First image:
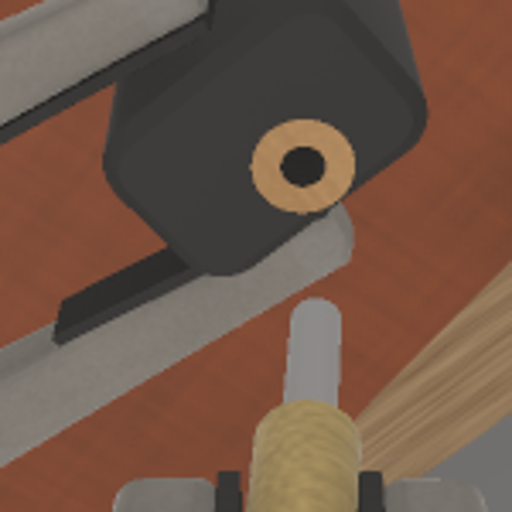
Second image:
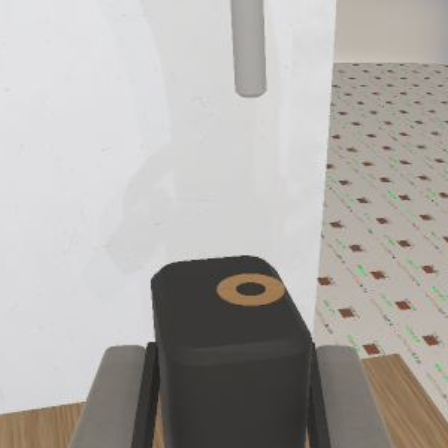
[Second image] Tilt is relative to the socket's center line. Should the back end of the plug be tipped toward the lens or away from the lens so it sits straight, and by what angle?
Away from the lens, 4°
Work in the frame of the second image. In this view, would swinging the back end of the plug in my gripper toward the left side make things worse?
Yes
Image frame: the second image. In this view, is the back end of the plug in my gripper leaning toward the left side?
Yes
